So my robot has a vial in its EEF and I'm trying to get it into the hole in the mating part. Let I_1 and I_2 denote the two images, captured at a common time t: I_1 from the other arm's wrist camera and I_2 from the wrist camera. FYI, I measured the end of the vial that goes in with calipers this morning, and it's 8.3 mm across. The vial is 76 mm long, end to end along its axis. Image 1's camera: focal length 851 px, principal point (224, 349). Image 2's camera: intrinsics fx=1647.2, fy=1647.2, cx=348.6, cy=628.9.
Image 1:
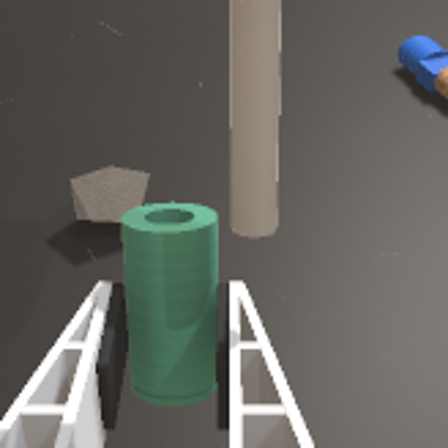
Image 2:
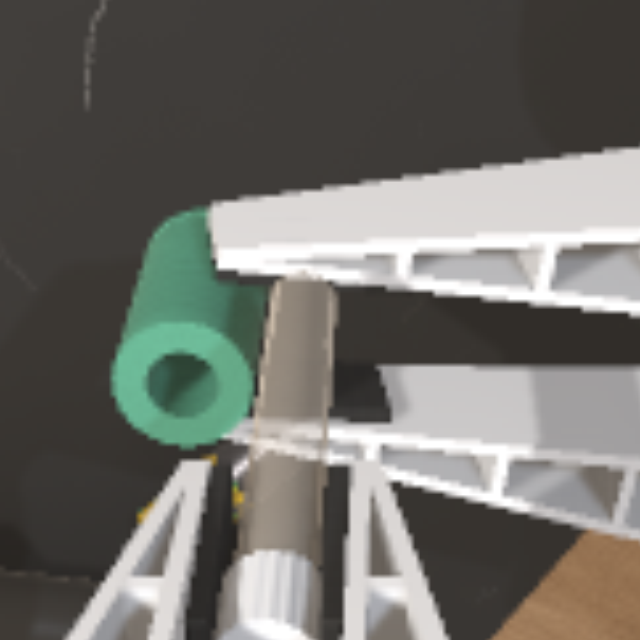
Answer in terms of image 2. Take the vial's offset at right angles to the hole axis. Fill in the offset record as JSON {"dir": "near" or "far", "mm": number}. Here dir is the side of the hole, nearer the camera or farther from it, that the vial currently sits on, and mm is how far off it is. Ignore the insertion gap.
{"dir": "near", "mm": 17}

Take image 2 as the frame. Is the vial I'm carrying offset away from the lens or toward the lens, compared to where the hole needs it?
It's offset toward the lens.

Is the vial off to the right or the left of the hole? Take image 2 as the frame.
It's off to the right.

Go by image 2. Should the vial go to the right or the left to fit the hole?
It should go to the left.

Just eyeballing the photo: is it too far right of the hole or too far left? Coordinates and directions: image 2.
It's too far right.
